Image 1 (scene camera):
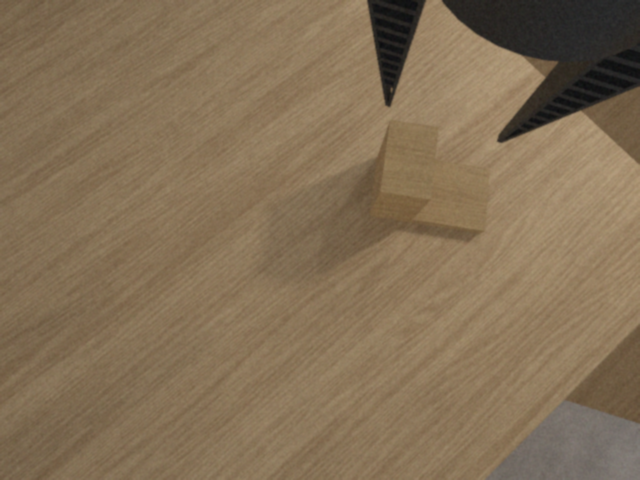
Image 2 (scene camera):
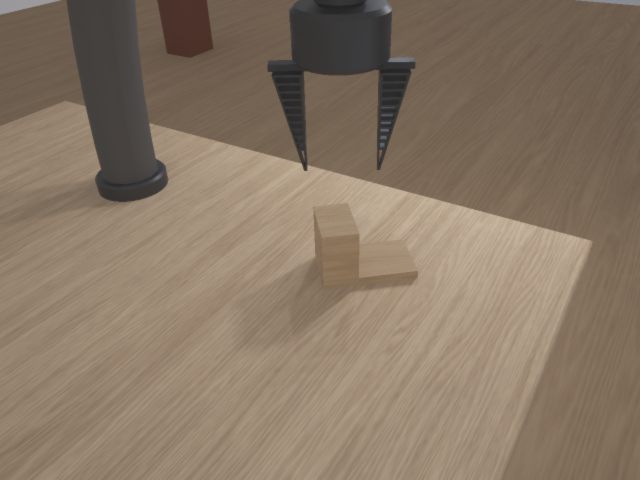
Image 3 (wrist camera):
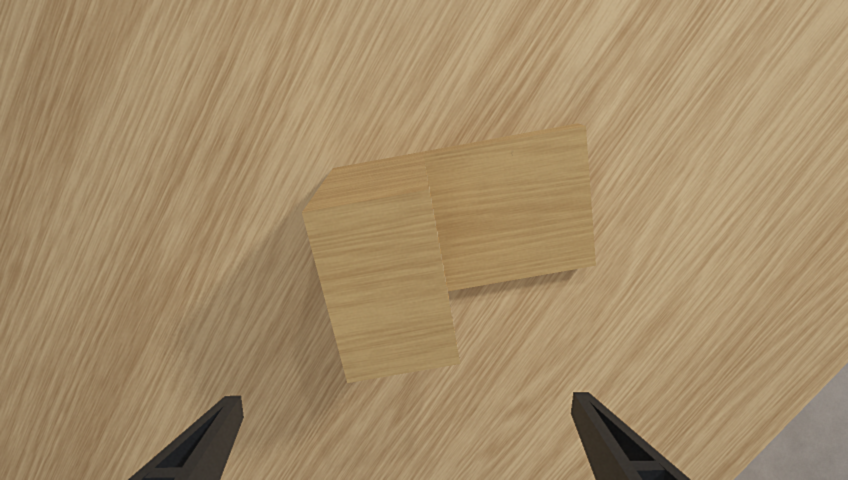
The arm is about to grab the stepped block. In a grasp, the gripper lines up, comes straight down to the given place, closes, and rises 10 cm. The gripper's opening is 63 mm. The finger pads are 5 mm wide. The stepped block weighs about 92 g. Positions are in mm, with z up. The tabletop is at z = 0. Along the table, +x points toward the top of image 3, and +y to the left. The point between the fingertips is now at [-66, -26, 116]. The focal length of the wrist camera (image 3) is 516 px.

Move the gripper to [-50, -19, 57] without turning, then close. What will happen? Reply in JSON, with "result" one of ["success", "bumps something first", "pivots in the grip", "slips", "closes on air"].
{"result": "success"}

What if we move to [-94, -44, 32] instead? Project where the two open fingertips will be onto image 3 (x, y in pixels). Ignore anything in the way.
[370, 324] and [543, 323]
